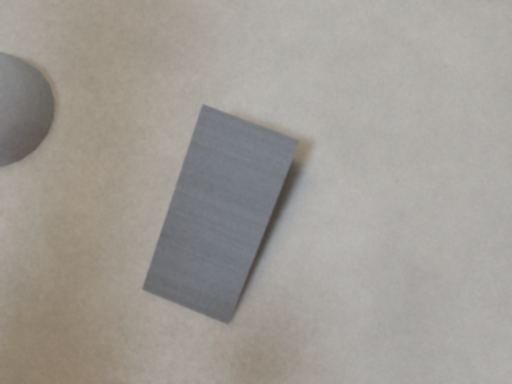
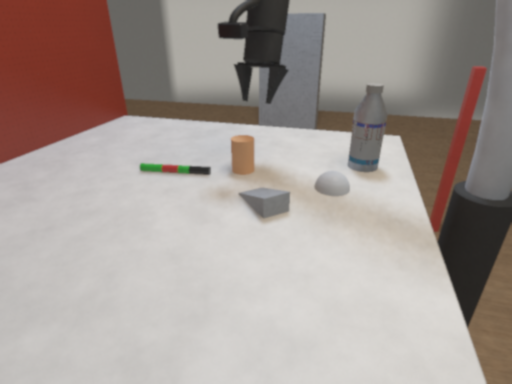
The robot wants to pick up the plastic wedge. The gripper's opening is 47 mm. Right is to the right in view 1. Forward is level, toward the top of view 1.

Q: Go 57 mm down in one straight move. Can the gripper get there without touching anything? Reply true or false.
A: true
